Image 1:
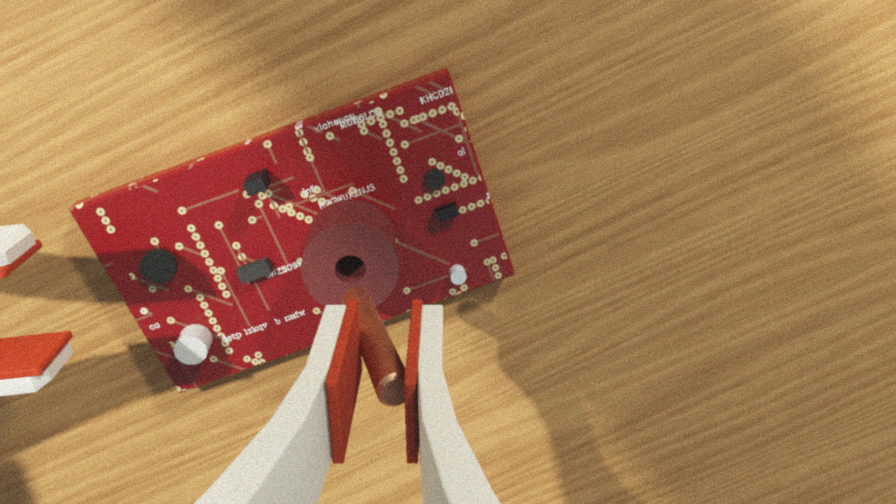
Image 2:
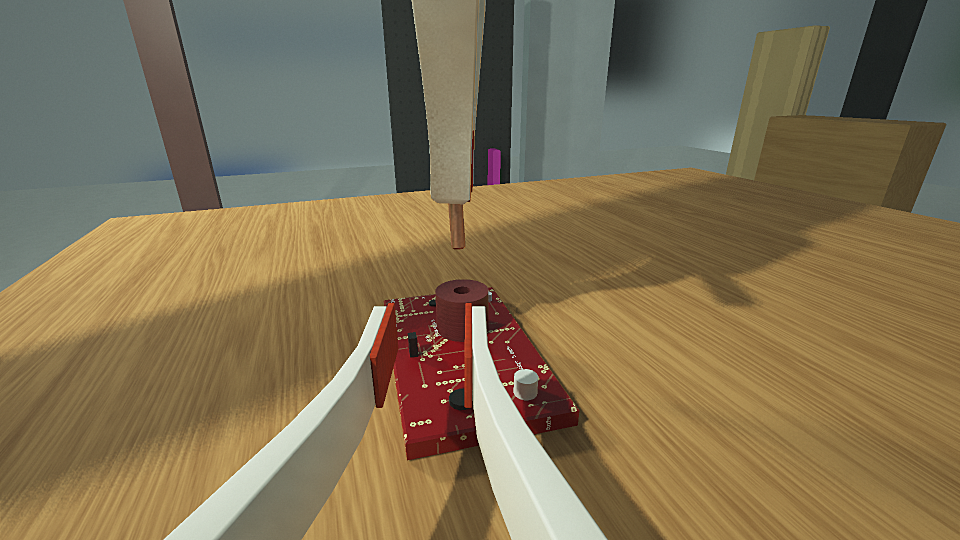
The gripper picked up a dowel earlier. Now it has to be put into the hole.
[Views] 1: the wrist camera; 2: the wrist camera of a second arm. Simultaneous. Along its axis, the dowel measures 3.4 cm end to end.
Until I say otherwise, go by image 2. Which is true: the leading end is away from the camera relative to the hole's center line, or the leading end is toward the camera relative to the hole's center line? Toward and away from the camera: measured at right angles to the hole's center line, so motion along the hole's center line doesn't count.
Away
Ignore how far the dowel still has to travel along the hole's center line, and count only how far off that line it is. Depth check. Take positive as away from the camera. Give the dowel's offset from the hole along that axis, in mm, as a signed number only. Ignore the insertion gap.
+1.4
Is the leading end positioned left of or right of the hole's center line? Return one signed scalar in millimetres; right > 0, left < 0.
-0.9
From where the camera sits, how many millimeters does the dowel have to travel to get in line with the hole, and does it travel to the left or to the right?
0.9 mm, to the right
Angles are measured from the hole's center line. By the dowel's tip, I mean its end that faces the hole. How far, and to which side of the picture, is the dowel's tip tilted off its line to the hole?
3° to the right
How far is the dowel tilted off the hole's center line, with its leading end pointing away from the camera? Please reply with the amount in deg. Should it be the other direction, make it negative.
-10
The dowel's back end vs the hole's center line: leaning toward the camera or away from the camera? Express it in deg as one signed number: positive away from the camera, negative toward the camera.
10
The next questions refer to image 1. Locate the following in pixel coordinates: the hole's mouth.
[350, 269]
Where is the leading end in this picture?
[355, 299]
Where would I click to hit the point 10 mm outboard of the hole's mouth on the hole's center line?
[349, 290]
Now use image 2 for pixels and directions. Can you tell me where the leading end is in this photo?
[458, 248]
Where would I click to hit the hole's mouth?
[462, 290]
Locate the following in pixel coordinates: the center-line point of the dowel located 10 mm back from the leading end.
[456, 220]
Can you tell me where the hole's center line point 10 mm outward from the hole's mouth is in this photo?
[461, 265]
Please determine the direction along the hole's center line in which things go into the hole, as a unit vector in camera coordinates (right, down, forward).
[0.01, 0.92, 0.40]
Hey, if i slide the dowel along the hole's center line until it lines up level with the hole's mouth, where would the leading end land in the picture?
[459, 288]
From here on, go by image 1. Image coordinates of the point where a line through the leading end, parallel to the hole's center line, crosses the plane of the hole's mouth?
[356, 264]
